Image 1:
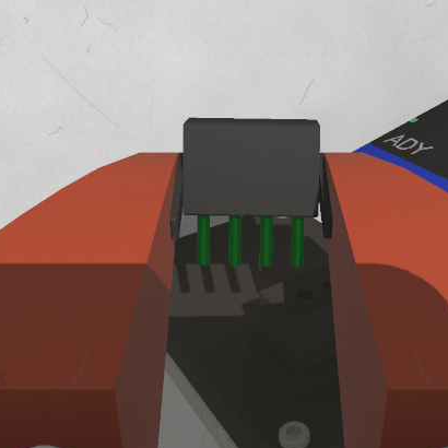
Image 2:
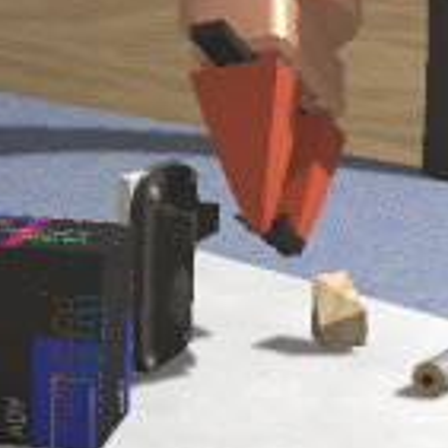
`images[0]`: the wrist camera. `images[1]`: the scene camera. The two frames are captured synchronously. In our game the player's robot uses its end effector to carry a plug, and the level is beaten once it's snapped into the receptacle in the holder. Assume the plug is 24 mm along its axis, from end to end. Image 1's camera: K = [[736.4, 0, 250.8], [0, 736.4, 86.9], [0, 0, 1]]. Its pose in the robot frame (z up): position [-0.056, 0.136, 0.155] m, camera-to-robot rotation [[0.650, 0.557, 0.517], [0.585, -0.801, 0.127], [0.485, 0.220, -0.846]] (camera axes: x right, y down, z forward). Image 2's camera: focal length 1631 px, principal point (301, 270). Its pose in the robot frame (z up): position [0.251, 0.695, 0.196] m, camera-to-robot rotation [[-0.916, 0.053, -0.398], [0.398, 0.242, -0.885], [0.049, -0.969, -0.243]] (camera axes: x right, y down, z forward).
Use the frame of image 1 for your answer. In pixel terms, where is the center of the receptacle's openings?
(341, 278)
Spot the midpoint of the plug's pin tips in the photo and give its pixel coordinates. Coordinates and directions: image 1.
(250, 264)
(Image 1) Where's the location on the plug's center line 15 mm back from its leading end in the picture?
(251, 173)
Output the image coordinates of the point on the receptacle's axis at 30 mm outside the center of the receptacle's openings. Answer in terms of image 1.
(332, 116)
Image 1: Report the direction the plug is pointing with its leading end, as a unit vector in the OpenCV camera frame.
[-0.01, 1.00, 0.08]
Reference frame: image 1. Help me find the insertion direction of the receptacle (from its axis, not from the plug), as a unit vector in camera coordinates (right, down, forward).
[0.08, 0.95, 0.30]
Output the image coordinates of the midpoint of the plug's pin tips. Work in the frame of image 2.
(242, 222)
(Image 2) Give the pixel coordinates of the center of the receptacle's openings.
(206, 224)
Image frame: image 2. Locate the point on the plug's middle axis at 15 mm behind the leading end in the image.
(275, 233)
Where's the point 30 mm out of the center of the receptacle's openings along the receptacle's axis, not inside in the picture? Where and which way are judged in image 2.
(281, 234)
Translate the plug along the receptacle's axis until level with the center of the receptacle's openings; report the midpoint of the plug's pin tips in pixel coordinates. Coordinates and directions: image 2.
(222, 219)
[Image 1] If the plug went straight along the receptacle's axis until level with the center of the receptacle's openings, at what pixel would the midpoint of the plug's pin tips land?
(254, 308)
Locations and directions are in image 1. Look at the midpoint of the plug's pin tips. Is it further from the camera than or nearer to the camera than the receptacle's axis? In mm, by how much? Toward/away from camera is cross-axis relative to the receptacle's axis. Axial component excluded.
7.2 mm nearer
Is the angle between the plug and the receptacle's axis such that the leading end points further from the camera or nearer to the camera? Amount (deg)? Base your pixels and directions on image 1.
13° nearer
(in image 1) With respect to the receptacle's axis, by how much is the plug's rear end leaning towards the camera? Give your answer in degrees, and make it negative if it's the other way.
-13
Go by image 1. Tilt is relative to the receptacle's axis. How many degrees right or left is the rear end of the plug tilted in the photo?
5° right.
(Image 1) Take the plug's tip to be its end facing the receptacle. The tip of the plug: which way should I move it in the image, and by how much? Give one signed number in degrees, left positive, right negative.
-5°
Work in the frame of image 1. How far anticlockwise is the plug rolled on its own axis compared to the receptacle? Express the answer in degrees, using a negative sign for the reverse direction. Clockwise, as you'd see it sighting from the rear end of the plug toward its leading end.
-30
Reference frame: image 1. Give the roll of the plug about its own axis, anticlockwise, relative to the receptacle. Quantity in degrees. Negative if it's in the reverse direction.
-30
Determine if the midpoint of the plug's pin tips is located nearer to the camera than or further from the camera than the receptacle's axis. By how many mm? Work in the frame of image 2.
16.5 mm further
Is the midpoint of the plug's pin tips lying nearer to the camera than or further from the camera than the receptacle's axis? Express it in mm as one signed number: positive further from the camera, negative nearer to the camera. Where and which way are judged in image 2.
+16.5
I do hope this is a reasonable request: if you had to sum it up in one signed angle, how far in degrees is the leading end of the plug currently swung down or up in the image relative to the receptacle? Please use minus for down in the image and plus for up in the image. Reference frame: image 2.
+11°
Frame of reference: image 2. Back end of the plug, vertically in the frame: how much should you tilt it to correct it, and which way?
11°, up
